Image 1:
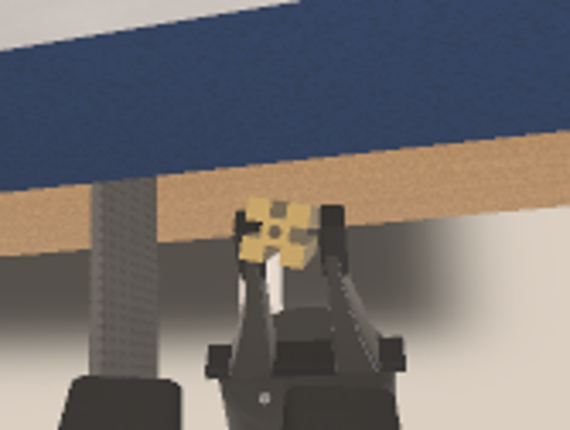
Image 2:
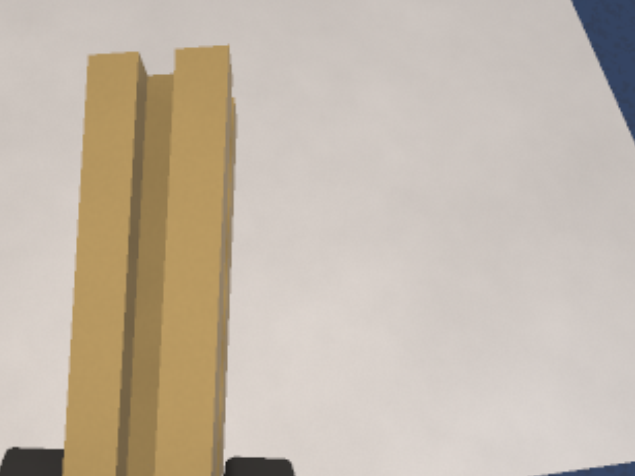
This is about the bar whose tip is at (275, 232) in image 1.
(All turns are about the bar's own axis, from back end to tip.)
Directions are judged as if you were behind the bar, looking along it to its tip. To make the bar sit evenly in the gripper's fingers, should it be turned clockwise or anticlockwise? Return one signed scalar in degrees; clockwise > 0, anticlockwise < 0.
12
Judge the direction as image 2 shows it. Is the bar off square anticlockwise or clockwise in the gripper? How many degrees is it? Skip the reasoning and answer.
Anticlockwise, 12 deg
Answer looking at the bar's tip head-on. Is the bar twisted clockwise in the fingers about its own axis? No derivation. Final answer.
Yes
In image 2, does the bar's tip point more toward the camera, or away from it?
Away
